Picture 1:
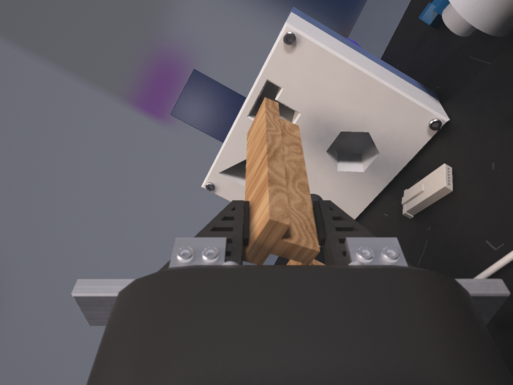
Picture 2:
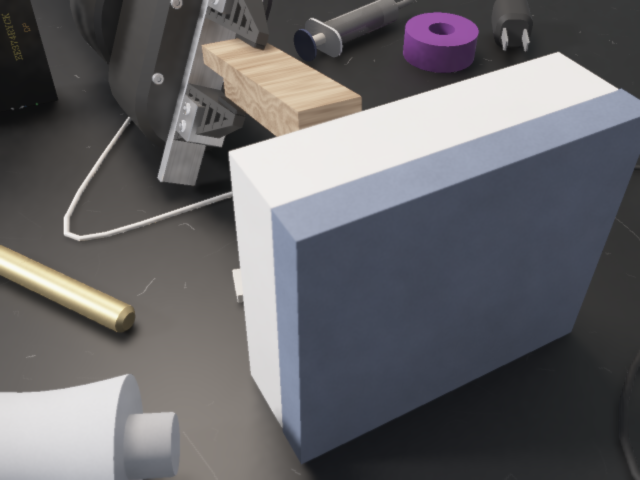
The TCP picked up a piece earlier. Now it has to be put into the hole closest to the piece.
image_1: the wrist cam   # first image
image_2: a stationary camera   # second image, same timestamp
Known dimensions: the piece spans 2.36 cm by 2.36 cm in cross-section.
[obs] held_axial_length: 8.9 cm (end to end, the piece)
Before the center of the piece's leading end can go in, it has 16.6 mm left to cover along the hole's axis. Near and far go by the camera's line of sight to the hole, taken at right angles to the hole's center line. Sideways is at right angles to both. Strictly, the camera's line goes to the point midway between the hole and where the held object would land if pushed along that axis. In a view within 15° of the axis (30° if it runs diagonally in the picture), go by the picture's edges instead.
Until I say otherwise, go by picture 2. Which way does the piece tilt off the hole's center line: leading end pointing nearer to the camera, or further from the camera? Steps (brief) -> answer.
Leading end at [331, 137]
50 mm back along its center line: [268, 93]
If it were straight, that would be at [266, 70]
The difference has a component of 16.3 px further from the camera
At about 2.1 px/mm, that's 16.3 / 2.1 = 7.8 mm
Its tail end leans asin(7.8 / 50) = 9° that way, so its leading end points nearer to the camera
=> Nearer

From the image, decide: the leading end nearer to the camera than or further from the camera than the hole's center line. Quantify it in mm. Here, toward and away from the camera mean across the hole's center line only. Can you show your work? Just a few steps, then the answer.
Picture 2: leading end at [331, 137], hole at [357, 159]
Picture 1: leading end at [275, 123], hole at [276, 110]
Let g be the gap along the axis, d the offset away from picture 2's camera, and s the offset to the right in picture 2
s ≈ -1.1 mm
In picture 2 it looks 11.2 mm out along the axis: 0.74 g - 0.68 d = 11.2
In picture 1 it looks 7.1 mm out along the axis: 0.41 g + 0.67 d + 0.62 s = 7.1
Solving: g = 16.5 mm, d = 1.5 mm
=> Further, 1.5 mm

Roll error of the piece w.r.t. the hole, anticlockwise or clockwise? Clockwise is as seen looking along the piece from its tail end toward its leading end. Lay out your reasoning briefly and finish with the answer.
Across its leading end, its midline runs from [330, 103] to [332, 169]
Matched to the hole, that would run from [328, 104] to [334, 168]
So it's rolled about 3° anticlockwise
=> Anticlockwise

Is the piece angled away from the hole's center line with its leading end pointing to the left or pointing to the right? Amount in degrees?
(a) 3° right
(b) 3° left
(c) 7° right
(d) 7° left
c

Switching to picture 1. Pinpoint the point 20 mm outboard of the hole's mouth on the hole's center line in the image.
[271, 124]

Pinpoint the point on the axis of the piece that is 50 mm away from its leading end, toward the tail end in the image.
[280, 182]

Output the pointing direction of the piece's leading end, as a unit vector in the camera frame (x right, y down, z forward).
[0.00, -0.65, 0.76]

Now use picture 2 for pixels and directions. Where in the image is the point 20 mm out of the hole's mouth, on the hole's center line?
[326, 127]

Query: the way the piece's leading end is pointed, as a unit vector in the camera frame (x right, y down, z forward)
[0.47, 0.45, -0.76]

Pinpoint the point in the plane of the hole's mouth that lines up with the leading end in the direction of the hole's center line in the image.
[356, 163]

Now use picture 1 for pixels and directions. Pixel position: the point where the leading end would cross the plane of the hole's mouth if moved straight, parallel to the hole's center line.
[279, 111]
